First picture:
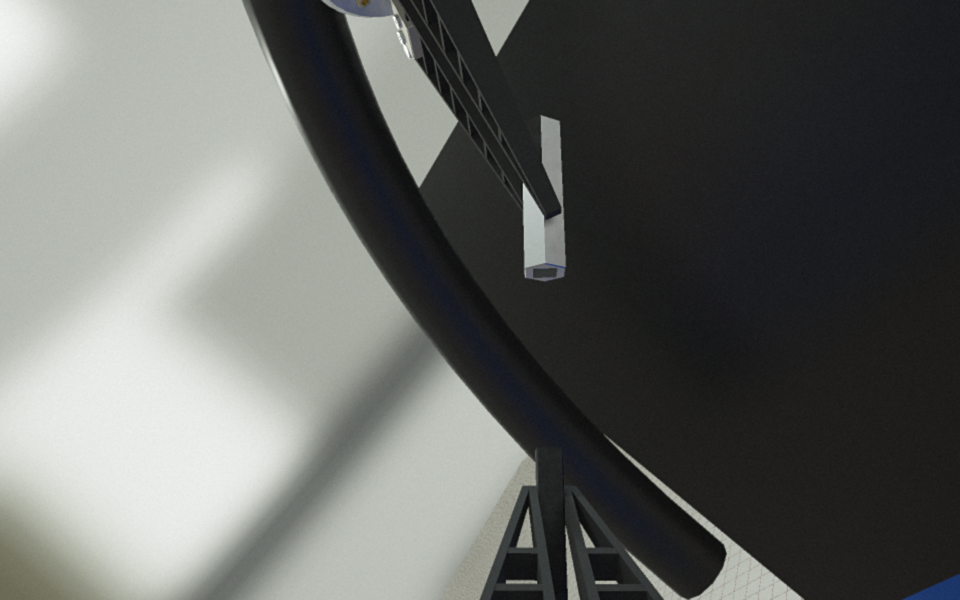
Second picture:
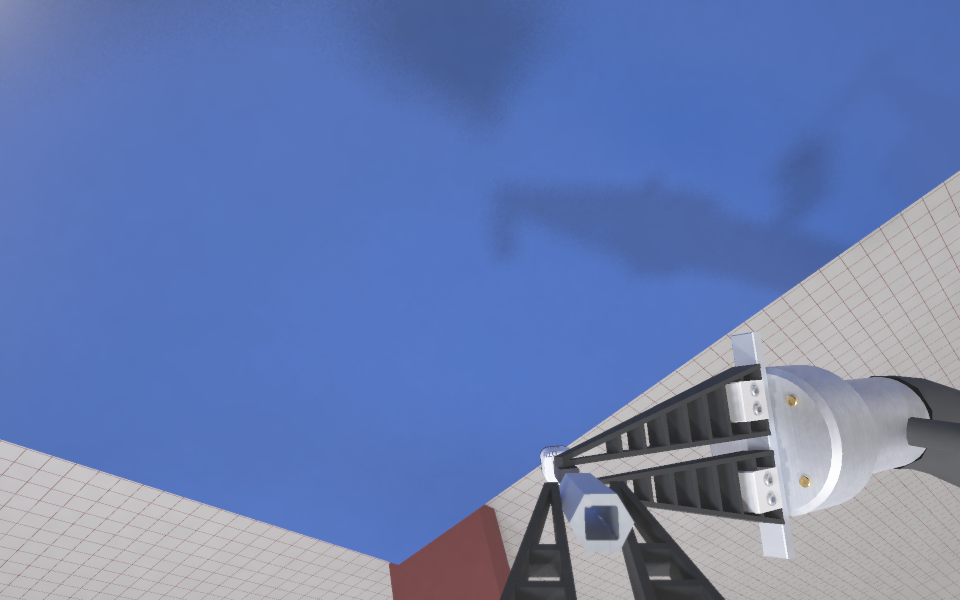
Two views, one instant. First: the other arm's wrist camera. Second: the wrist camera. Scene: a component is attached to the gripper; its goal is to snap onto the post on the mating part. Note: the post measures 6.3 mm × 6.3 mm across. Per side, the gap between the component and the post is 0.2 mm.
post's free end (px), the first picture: [548, 449]
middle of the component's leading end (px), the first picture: [544, 273]
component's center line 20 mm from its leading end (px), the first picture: [542, 208]
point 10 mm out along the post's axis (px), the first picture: [547, 409]
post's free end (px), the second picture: [570, 478]
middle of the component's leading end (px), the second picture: [578, 494]
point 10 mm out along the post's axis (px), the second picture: [573, 481]
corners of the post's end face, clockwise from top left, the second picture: [560, 469], [579, 467], [581, 487], [562, 488]
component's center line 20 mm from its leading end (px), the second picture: [586, 504]
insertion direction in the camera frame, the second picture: [0.04, 0.15, 0.99]
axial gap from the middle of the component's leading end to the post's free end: 48.6 mm
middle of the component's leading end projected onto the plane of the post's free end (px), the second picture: [564, 476]
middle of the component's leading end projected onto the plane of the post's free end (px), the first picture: [550, 450]
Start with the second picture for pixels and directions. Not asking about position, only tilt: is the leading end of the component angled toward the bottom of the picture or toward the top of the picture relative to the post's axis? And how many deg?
0°
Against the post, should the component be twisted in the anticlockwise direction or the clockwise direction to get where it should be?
anticlockwise
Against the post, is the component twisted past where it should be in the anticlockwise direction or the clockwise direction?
clockwise
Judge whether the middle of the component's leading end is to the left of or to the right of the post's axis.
left
